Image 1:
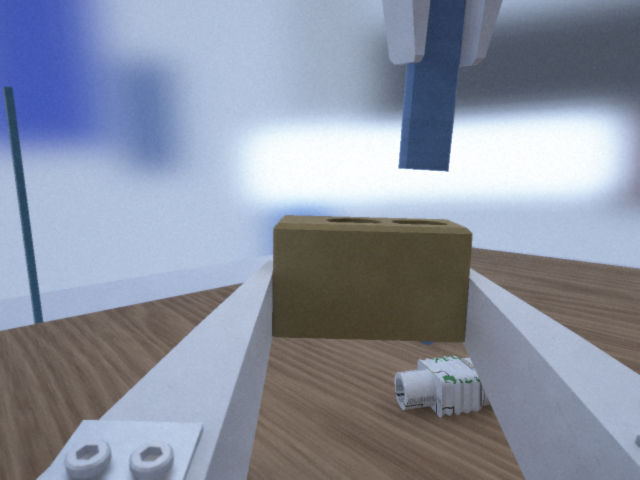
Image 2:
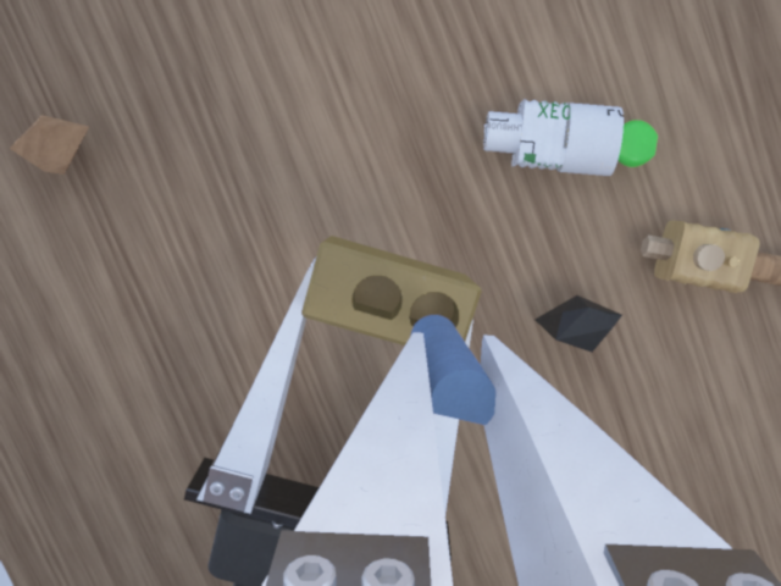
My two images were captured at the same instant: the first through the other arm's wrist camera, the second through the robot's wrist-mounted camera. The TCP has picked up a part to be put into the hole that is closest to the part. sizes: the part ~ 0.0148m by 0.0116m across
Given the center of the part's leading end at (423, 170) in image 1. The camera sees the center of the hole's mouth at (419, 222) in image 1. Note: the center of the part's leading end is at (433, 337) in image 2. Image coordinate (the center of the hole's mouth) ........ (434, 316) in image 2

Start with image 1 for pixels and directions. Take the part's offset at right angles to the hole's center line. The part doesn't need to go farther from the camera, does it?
Yes, it does.
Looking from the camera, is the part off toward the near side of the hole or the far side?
Near side
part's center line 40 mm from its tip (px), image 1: (436, 27)
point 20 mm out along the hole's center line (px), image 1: (423, 156)
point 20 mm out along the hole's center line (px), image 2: (440, 329)
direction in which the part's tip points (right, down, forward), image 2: [-0.05, -0.18, 0.98]
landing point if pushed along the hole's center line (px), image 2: (429, 327)
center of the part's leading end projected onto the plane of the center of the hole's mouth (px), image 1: (420, 223)
